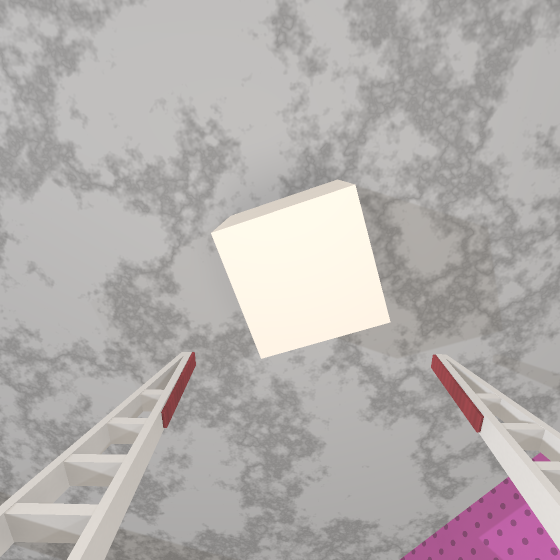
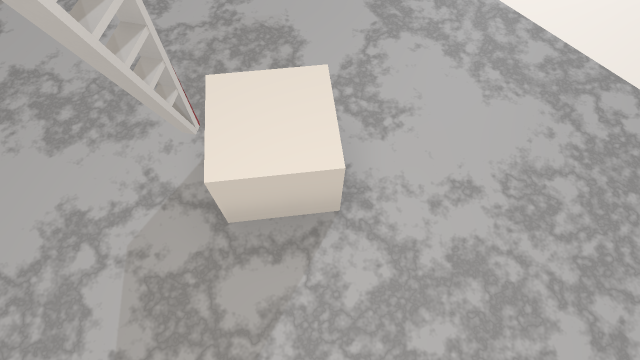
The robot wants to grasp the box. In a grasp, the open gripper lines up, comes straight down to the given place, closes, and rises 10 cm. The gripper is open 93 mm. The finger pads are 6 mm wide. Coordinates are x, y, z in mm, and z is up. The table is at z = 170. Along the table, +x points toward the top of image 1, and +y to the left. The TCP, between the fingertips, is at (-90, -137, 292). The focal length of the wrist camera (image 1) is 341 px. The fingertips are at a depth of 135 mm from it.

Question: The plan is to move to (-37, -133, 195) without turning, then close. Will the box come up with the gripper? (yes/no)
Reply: no
